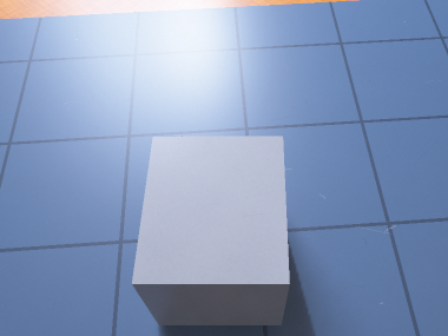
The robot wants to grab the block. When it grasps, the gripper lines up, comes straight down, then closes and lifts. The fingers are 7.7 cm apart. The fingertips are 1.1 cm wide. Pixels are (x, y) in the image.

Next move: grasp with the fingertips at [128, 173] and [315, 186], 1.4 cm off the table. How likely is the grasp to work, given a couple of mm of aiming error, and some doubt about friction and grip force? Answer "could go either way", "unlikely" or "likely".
likely
